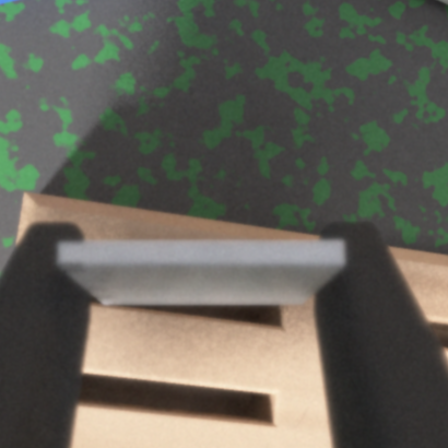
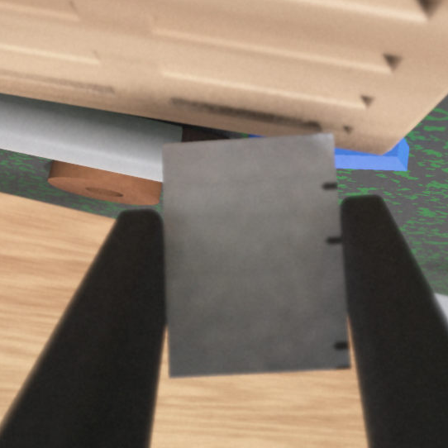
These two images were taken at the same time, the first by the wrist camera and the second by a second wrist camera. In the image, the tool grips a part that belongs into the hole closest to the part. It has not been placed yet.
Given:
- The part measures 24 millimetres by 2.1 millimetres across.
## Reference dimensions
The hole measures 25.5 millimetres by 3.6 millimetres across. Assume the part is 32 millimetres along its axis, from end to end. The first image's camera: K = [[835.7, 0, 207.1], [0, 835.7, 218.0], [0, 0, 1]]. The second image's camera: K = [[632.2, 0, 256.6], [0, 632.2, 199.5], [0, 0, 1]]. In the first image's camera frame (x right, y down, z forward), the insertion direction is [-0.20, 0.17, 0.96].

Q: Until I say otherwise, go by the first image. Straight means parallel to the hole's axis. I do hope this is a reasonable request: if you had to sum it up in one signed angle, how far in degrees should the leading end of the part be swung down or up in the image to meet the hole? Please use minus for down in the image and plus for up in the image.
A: +2°

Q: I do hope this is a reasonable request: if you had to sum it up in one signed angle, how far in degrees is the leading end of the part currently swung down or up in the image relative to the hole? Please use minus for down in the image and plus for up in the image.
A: -2°

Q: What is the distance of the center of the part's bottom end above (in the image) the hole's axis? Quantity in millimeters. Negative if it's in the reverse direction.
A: 0.3

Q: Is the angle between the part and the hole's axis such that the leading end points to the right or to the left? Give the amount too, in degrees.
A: Right, 12°

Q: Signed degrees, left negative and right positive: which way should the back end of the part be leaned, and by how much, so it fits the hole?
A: +12°

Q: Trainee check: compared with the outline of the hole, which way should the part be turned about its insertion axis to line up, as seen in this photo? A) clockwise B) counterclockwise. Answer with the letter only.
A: A
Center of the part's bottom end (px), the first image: (203, 295)
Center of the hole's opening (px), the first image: (187, 300)
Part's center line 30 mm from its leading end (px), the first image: (201, 256)
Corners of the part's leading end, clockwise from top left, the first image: (104, 287), (301, 287), (302, 304), (104, 304)
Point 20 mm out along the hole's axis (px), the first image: (222, 285)
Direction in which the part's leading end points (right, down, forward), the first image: [0.00, 0.20, 0.98]
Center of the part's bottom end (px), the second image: (247, 139)
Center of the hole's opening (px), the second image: (260, 116)
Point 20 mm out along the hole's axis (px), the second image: (237, 255)
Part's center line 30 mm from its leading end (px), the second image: (259, 357)
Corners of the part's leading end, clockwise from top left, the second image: (161, 143), (332, 132), (332, 136), (164, 147)
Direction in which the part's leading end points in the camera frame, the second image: [-0.05, -0.98, 0.18]
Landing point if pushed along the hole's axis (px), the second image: (251, 116)
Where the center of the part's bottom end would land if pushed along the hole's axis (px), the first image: (197, 298)

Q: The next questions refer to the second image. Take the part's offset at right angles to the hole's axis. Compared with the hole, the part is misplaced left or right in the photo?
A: Left
